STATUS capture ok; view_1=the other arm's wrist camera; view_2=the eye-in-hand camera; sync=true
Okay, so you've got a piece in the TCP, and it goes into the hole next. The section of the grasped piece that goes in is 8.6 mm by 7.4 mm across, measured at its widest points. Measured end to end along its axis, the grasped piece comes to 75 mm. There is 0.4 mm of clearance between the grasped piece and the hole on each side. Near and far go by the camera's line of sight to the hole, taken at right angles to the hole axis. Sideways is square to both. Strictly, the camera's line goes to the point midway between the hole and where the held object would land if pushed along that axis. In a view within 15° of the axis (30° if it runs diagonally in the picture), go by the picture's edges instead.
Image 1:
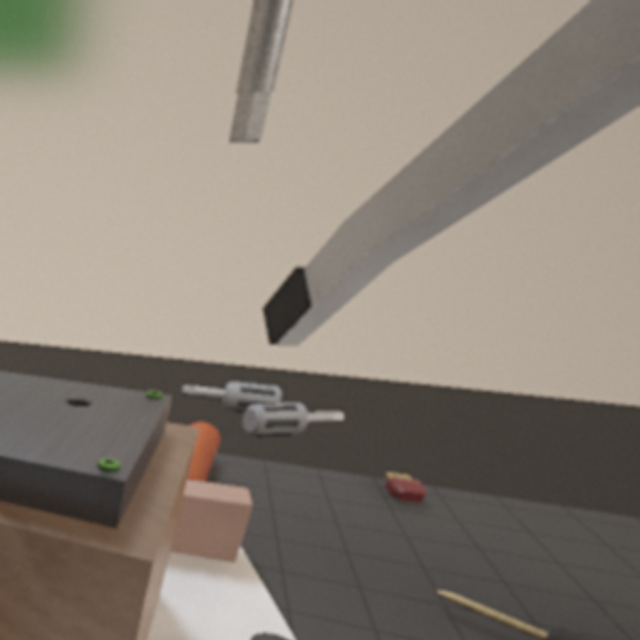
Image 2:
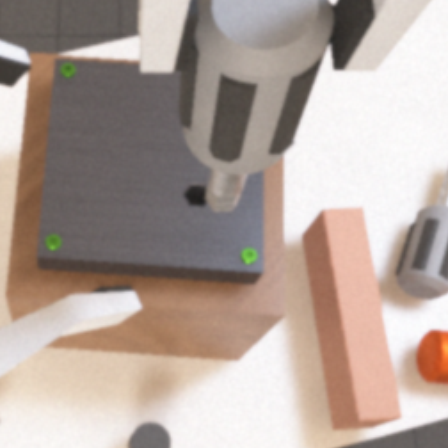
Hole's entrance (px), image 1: (78, 402)
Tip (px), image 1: (244, 142)
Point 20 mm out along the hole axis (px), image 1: (85, 342)
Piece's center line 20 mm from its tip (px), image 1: (265, 39)
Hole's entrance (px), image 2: (197, 194)
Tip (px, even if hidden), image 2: (222, 199)
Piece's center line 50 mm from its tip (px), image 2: (246, 89)
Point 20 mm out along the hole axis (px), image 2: (206, 169)
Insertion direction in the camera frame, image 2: [0.00, 0.29, 0.96]
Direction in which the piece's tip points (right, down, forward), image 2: [0.10, 0.30, 0.95]
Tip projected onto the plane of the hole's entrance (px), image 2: (181, 286)
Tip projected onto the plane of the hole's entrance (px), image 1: (183, 423)
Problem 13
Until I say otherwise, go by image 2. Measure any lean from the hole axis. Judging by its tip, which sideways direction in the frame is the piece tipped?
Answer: Right
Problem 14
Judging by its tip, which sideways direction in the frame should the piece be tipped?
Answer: Left
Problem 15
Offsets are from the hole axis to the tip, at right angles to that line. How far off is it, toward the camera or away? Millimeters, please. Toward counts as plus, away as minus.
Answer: +34.5 mm
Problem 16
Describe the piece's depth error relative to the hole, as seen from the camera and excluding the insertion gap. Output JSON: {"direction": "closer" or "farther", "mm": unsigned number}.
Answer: {"direction": "closer", "mm": 34.5}
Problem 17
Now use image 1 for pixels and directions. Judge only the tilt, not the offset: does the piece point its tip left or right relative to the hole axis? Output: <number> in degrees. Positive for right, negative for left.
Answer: 1
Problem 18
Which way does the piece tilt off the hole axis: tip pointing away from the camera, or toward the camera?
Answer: Away
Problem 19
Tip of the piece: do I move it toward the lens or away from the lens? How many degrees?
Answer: Toward the lens, 6°
